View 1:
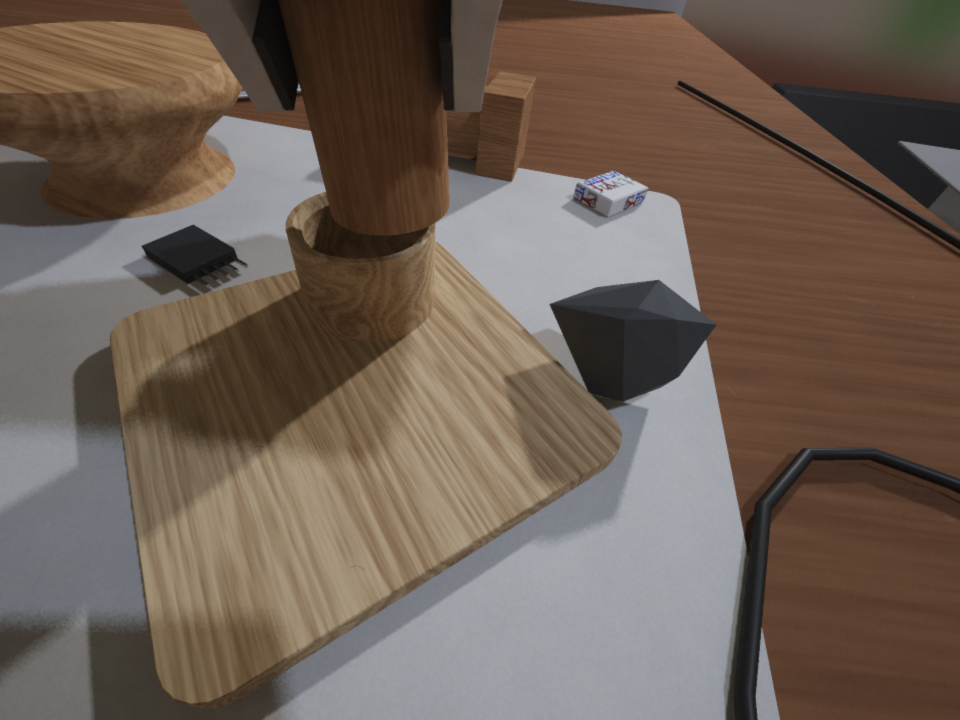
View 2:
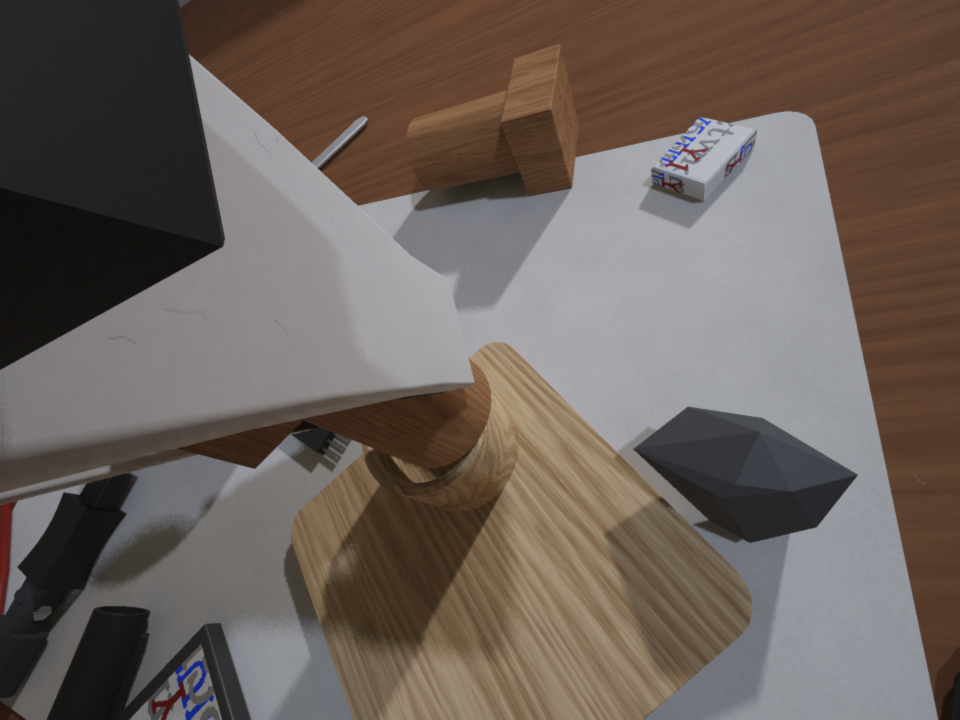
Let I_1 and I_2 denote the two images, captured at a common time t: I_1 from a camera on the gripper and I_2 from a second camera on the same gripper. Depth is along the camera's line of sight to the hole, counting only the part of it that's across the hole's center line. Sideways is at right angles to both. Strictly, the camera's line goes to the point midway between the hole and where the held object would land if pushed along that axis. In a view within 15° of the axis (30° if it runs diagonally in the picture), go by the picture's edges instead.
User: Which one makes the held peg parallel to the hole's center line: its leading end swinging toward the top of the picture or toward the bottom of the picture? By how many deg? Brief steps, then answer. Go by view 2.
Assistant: Leading end at (438, 409)
10 mm back along its center line: (416, 395)
If it were straight, that would be at (418, 394)
The difference has a component of 1.9 px toward the bottom of the picture
At about 4.26 px/mm, that's 1.9 / 4.26 = 0.4 mm
Its tail end leans asin(0.4 / 10) = 2° that way, so its leading end points toward the top of the picture
=> 2 degrees down
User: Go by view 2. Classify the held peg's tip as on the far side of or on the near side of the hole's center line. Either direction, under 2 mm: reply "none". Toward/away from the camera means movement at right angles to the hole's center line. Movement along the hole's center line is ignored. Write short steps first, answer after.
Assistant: View 2: leading end at (438, 409), hole at (421, 423)
View 1: leading end at (390, 204), hole at (362, 220)
Let g be the gap along the axis, d the offset away from view 2's camera, and s the offset downward in view 2
s ≈ -5.5 mm
In view 2 it looks -1.7 mm out along the axis: 0.58 g + 0.81 d + 0.03 s = -1.7
In view 1 it looks 3.6 mm out along the axis: 0.87 g + 0.39 d - 0.29 s = 3.6
Solving: g = 4.6 mm, d = -5.2 mm
=> Near side
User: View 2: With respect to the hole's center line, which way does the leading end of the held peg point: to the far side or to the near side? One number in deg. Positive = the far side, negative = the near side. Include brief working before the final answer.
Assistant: Leading end at (438, 409)
10 mm back along its center line: (416, 395)
If it were straight, that would be at (418, 394)
The difference has a component of 2.0 px to the far side
At about 3.34 px/mm, that's 2.0 / 3.34 = 0.6 mm
Its tail end leans asin(0.6 / 10) = 3° that way, so its leading end points to the near side
=> -3
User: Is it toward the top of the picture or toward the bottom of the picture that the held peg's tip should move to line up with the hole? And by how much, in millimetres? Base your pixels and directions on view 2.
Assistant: 5.5 mm down
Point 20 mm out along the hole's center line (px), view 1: (353, 139)
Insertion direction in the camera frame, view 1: [-0.07, 0.68, 0.73]
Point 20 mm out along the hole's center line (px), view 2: (378, 396)
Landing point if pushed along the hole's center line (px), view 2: (446, 415)
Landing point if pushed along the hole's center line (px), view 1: (391, 221)
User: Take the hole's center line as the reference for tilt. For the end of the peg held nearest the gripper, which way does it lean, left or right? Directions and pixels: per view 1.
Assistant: left
